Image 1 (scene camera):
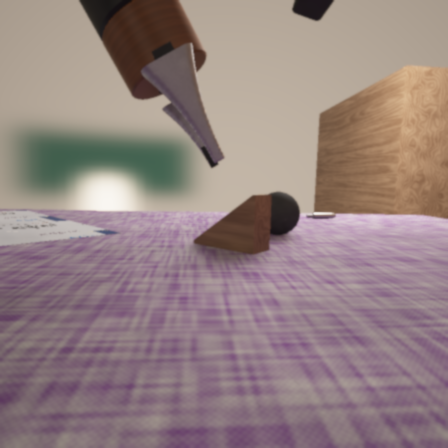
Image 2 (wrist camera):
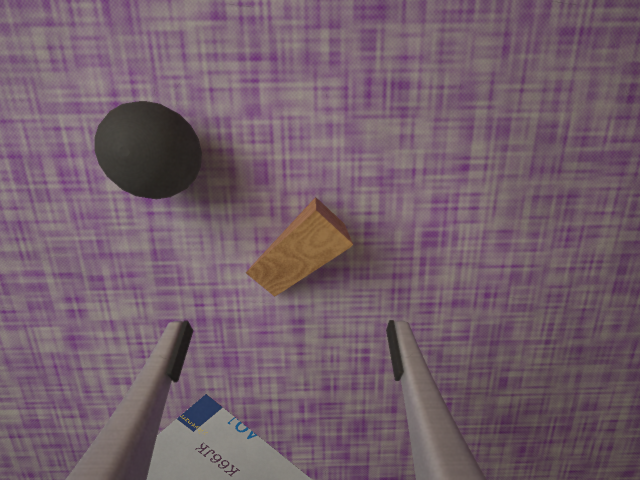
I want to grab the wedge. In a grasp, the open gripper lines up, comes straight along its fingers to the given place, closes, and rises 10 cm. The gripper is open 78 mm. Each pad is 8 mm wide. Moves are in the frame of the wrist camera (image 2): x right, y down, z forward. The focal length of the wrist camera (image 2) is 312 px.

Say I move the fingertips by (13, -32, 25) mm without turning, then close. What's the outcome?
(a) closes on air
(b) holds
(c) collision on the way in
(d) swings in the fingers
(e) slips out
e

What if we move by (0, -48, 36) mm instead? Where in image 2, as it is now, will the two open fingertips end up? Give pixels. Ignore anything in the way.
(220, 212) and (372, 212)

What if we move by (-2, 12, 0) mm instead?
(187, 355) and (383, 354)

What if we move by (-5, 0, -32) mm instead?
(128, 354) and (392, 353)

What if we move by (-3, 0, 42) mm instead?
(218, 303) and (364, 303)
